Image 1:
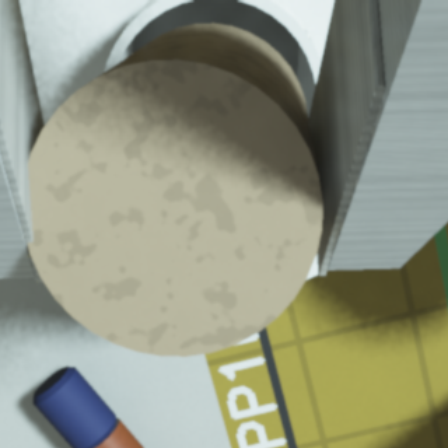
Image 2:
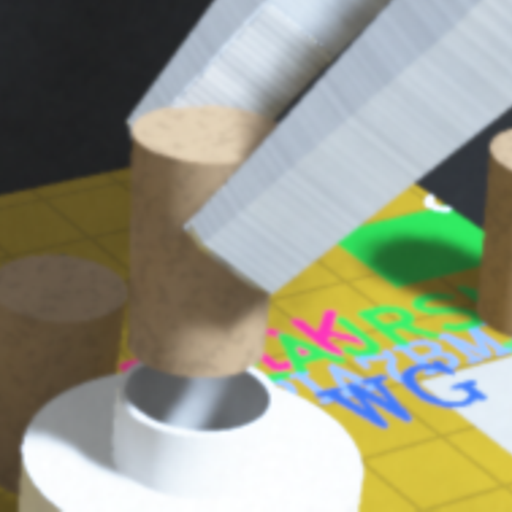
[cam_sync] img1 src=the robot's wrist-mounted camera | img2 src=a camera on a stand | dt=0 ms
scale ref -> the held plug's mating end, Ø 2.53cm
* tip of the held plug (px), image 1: x=206, y=128
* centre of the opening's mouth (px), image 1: x=213, y=106
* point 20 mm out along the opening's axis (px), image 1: x=212, y=138
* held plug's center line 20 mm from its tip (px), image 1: x=191, y=165
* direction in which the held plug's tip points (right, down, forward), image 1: [0.12, -0.41, 0.90]
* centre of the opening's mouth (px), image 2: x=198, y=393
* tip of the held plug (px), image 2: x=195, y=346
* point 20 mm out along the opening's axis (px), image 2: x=207, y=292
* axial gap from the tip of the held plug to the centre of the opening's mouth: 9.0 mm
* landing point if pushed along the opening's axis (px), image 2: x=191, y=392
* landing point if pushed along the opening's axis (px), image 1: x=207, y=114
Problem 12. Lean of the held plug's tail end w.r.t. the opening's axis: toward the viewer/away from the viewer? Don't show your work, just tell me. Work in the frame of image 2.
away
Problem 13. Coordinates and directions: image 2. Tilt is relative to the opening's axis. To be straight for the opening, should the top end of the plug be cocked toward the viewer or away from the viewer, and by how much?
Toward the viewer, 4°
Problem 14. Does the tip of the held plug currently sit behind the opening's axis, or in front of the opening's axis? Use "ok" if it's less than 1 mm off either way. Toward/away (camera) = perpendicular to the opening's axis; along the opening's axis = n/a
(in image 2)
ok
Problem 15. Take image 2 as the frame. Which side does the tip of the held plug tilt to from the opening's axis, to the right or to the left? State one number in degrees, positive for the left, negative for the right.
-1
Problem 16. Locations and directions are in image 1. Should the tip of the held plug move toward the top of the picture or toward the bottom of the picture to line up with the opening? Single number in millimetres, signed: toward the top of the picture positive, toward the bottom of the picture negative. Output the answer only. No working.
+1.0
